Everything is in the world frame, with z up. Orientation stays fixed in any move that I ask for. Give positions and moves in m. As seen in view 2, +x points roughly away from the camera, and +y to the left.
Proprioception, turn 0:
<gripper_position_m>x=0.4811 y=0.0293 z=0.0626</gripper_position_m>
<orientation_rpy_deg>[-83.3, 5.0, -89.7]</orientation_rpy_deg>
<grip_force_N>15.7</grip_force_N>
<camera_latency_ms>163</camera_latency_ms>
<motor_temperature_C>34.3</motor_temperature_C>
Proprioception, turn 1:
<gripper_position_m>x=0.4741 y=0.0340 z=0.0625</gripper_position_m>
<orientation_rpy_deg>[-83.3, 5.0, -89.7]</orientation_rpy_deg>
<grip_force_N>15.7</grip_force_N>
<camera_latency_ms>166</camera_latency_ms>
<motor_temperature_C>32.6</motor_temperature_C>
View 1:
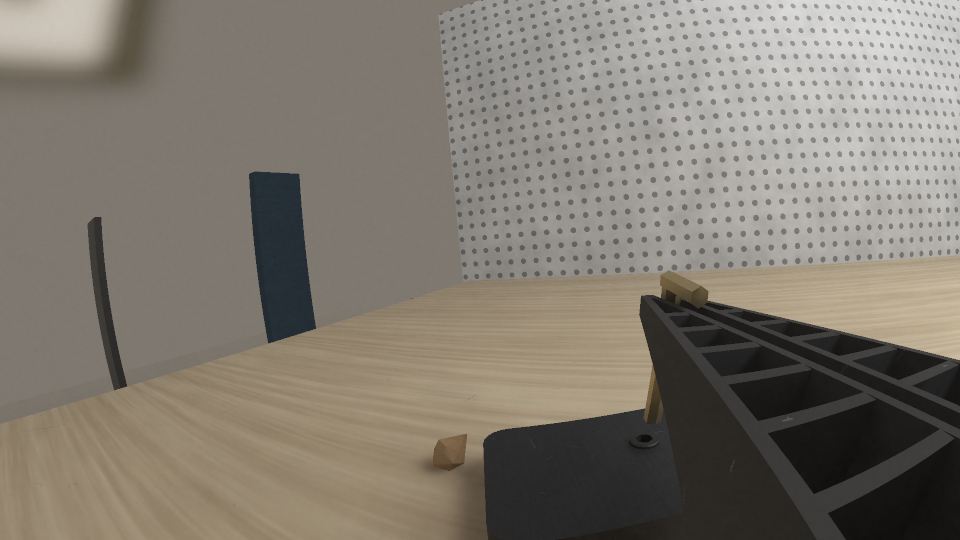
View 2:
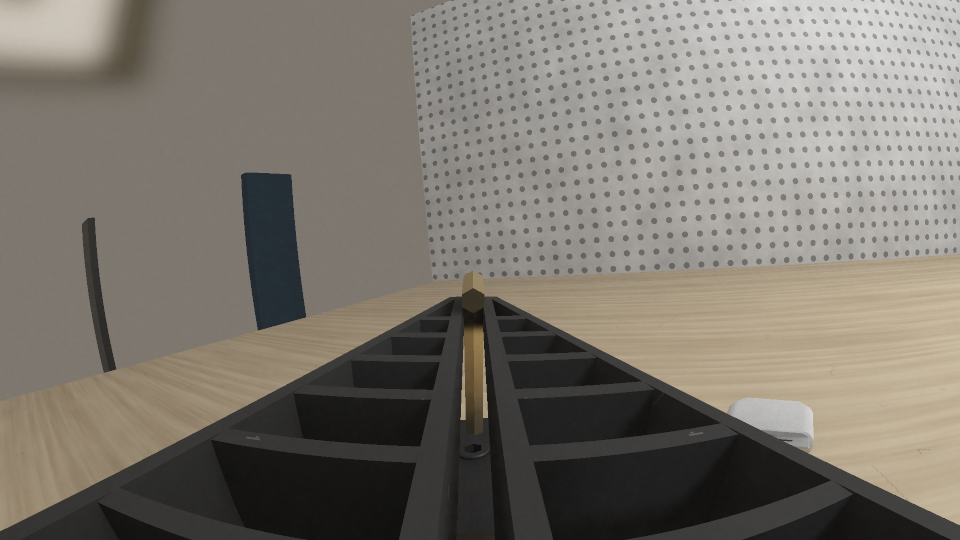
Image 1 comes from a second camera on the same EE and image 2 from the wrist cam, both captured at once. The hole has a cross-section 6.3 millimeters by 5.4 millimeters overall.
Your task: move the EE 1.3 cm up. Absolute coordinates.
x=0.4741 y=0.0340 z=0.0755

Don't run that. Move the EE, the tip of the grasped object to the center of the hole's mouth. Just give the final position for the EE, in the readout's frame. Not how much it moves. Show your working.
Now at x=0.4741 y=0.0340 z=0.0625
Move by x=0.0028 y=0.0013 z=-0.0080
x: 0.4741 + 0.0028 = 0.4769
y: 0.0340 + 0.0013 = 0.0353
z: 0.0625 - 0.0080 = 0.0545
So: x=0.4769 y=0.0353 z=0.0545
